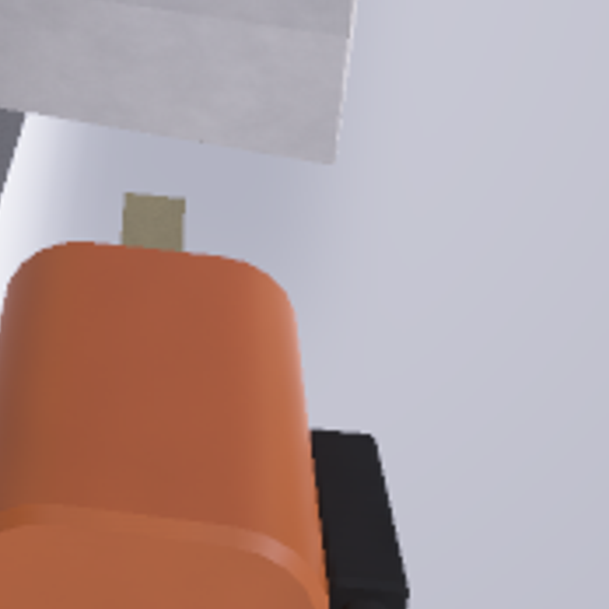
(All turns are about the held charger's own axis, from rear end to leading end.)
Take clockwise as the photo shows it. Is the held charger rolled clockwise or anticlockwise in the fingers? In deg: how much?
0°
